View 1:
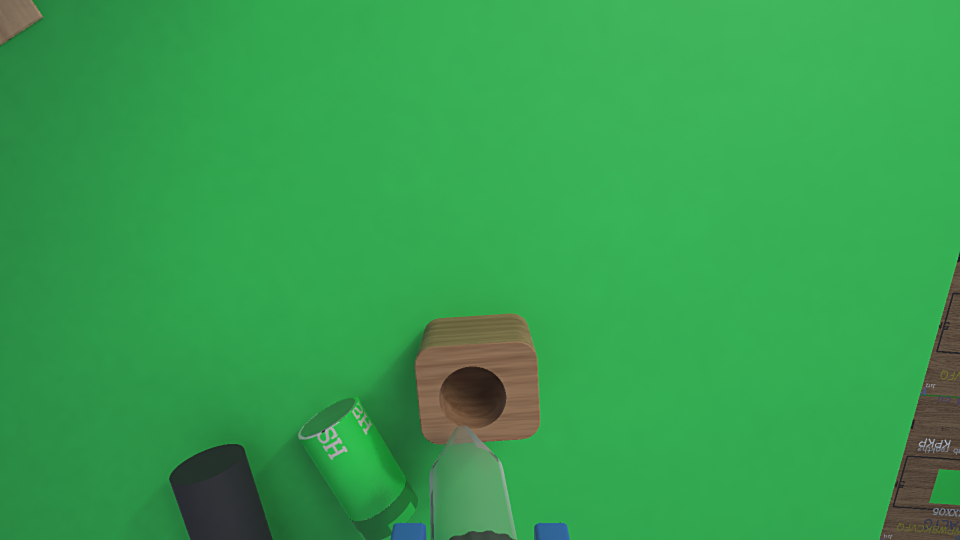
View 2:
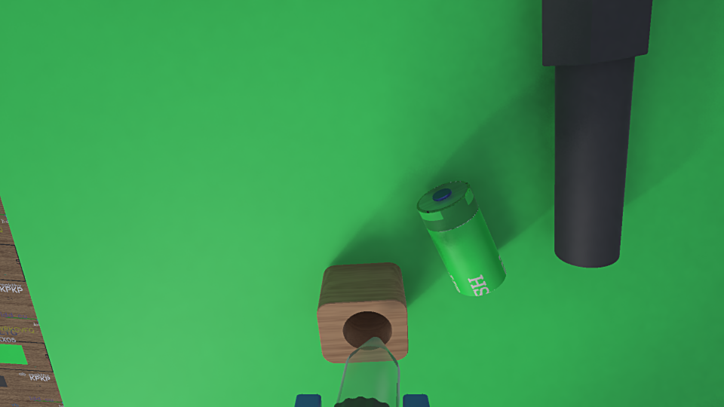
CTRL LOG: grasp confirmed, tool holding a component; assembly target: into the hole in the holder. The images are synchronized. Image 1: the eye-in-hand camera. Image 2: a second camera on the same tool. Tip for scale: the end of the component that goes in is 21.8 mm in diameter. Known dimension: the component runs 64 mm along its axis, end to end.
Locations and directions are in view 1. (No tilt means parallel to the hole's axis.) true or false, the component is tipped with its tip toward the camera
true
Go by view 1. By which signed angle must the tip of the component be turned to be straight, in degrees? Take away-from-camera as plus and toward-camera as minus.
+10°
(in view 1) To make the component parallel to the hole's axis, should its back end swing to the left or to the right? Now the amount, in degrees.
left, 6°
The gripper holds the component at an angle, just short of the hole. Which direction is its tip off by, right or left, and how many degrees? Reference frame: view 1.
Left, 6 degrees
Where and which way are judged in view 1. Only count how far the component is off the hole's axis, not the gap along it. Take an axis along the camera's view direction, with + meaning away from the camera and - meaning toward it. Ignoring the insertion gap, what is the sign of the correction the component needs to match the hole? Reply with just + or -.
-
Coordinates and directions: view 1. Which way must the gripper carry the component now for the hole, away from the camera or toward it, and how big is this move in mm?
Toward the camera, 5.6 mm.
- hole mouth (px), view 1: (472, 398)
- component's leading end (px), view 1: (461, 432)
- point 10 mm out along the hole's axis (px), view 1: (472, 411)
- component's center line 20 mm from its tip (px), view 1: (466, 477)
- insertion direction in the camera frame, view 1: [-0.01, -0.22, 0.98]
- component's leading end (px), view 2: (375, 342)
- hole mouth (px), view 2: (367, 331)
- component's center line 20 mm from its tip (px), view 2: (372, 371)
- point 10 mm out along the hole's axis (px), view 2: (367, 346)
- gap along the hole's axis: 13.4 mm
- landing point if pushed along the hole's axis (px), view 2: (374, 321)
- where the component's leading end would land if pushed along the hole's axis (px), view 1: (463, 412)
